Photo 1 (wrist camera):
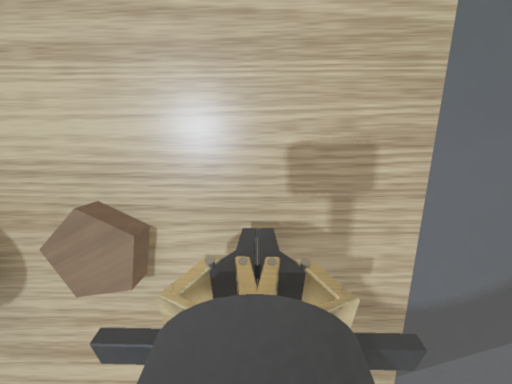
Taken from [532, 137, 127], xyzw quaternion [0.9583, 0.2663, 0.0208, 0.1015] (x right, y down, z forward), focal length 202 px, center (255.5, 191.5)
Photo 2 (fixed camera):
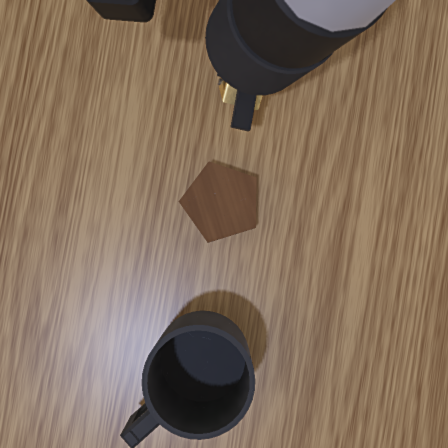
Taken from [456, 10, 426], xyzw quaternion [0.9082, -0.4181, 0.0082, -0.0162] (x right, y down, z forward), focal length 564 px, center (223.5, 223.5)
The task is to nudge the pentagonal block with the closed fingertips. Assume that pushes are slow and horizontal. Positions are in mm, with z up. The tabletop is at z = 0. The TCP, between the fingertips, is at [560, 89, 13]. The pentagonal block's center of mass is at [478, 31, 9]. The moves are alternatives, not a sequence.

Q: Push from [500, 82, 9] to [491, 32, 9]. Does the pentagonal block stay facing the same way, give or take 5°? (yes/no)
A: no

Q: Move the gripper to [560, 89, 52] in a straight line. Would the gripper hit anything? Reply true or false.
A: false

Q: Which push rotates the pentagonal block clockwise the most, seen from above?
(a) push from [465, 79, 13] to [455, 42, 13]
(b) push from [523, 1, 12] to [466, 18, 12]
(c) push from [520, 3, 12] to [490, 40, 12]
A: (b)

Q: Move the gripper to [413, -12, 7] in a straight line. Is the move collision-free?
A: No.

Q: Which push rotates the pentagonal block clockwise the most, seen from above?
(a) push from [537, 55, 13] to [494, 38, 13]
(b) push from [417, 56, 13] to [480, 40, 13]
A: (b)

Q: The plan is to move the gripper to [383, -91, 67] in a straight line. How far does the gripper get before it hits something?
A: About 178 mm
